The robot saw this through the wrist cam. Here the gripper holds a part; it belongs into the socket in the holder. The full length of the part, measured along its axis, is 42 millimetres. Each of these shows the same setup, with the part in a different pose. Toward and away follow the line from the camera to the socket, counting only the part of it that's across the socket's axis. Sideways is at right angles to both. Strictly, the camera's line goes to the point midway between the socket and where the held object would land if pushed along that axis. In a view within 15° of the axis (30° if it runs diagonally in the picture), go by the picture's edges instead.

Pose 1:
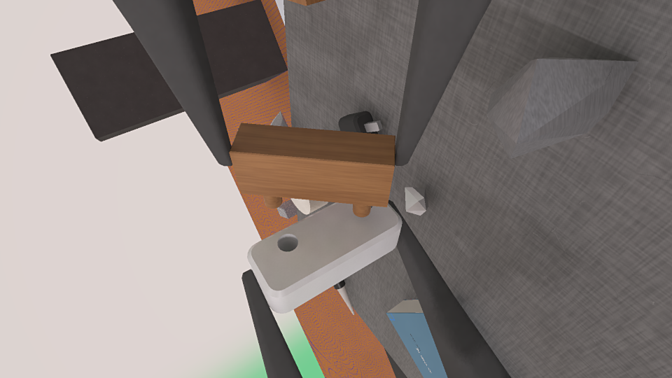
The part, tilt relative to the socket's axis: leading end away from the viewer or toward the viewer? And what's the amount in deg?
0.3° away
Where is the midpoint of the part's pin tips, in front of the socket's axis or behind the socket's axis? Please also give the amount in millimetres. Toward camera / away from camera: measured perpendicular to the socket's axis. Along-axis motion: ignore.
7.5 mm behind
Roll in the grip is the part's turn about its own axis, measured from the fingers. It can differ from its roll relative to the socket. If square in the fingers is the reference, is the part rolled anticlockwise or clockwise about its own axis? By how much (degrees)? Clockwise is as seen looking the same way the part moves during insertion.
7.0° clockwise
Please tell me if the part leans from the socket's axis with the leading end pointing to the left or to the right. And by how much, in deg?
0.5° right
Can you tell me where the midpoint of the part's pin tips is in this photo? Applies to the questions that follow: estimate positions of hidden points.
(317, 206)
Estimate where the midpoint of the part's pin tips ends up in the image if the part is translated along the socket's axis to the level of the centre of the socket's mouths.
(317, 208)

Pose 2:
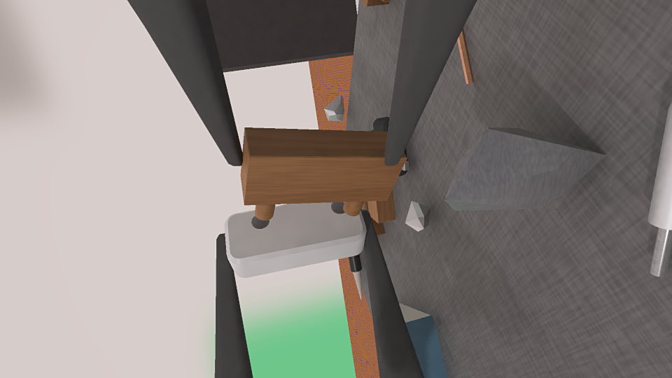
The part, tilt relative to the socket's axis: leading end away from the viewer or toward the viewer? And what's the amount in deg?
9.1° toward
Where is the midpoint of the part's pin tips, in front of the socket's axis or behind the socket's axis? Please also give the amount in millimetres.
11.6 mm in front
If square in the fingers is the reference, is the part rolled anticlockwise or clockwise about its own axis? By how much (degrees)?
14.1° anticlockwise
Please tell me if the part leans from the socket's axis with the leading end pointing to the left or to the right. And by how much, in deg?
13.1° left
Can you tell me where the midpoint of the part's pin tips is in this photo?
(309, 212)
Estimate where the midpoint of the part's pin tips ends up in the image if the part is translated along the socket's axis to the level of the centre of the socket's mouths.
(310, 232)

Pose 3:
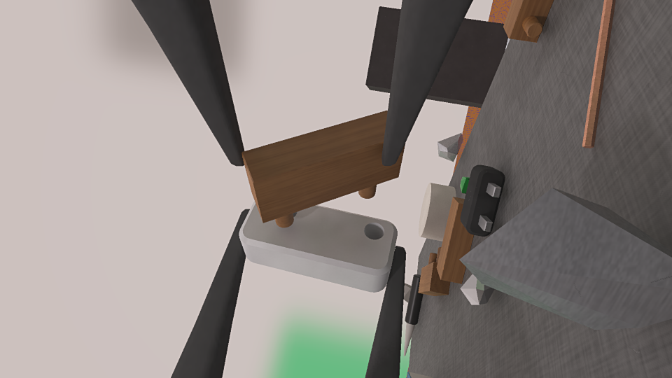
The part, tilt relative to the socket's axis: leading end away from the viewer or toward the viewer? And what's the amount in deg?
0.0°
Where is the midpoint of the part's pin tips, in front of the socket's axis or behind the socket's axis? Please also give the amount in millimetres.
6.8 mm behind
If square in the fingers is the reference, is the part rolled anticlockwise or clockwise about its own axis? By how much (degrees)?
22.8° anticlockwise
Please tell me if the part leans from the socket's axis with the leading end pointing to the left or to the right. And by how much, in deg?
0.0°
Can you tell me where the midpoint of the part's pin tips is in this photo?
(327, 206)
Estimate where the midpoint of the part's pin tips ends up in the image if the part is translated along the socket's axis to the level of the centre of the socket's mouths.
(327, 209)

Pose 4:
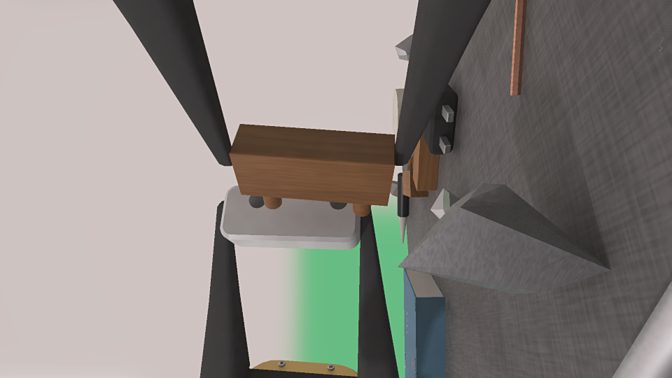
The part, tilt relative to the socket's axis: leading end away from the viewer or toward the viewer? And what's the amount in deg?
13.7° toward
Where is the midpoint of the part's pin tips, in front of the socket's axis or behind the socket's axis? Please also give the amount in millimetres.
12.2 mm in front
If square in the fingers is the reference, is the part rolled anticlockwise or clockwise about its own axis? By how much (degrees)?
5.9° clockwise
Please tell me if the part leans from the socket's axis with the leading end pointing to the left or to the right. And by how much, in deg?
12.9° left
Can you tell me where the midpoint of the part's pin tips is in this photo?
(317, 206)
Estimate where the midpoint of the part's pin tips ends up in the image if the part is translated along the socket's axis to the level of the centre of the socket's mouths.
(320, 213)

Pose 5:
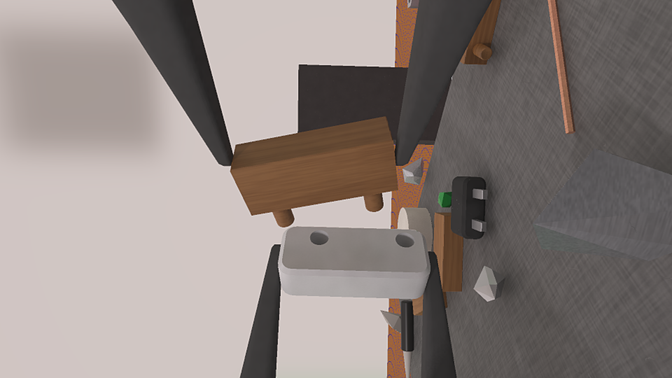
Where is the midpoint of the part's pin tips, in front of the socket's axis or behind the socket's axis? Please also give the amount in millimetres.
1.0 mm behind
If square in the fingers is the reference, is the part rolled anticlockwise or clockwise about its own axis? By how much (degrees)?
3.1° anticlockwise
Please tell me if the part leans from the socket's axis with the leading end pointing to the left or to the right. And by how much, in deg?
10.9° right
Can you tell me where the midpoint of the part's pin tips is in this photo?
(330, 213)
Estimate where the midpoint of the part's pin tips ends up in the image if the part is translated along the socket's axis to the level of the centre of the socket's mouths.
(330, 235)

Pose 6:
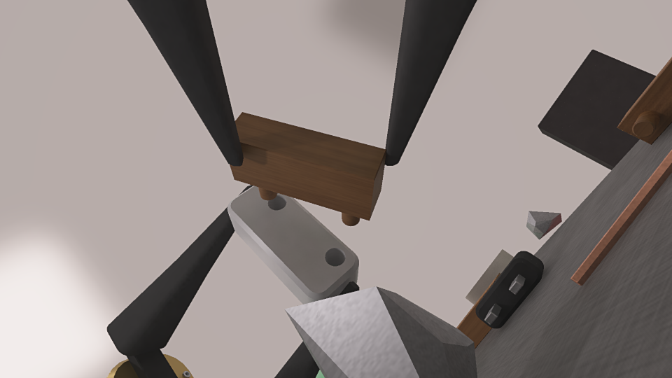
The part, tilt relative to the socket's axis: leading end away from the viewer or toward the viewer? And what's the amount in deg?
0.2° toward
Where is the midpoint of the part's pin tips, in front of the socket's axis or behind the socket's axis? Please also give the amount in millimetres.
7.4 mm behind
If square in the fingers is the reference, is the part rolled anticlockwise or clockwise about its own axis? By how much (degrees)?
20.9° clockwise
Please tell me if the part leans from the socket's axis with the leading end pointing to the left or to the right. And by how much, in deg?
0.1° right
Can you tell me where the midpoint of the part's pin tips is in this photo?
(308, 206)
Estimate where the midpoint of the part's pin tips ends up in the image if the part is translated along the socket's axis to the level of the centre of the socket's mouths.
(309, 215)

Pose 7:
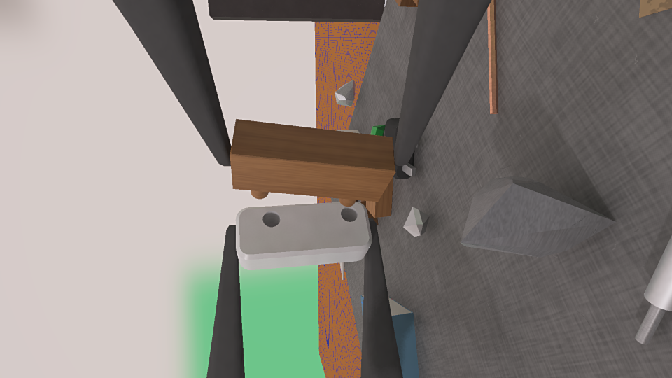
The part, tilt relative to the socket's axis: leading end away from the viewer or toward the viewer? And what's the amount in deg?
0.7° toward
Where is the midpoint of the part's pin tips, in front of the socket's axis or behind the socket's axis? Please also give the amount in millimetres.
1.4 mm in front
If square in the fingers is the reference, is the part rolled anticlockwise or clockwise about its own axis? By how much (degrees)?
0.5° clockwise
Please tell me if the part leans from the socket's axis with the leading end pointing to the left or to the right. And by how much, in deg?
3.3° left
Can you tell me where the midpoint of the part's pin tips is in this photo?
(304, 195)
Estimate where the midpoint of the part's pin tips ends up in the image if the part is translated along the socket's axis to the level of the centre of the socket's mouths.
(301, 217)

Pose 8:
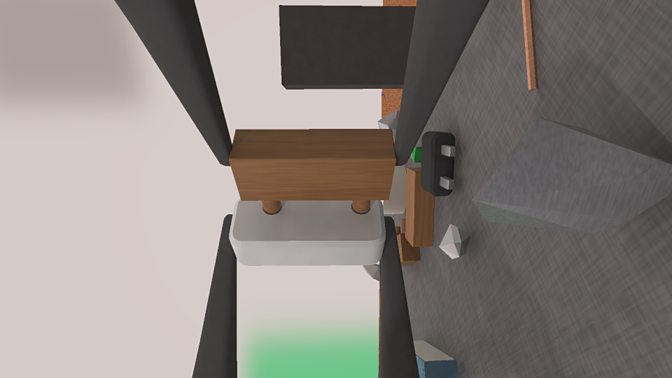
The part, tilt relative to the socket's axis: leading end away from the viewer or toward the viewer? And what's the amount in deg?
0.0°
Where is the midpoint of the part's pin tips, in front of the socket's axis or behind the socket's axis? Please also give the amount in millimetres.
0.0 mm
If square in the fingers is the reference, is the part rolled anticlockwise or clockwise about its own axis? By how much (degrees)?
0.0°
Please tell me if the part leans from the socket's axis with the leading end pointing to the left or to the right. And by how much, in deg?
0.0°
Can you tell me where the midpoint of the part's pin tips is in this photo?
(316, 206)
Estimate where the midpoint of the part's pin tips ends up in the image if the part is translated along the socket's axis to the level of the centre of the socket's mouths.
(316, 206)
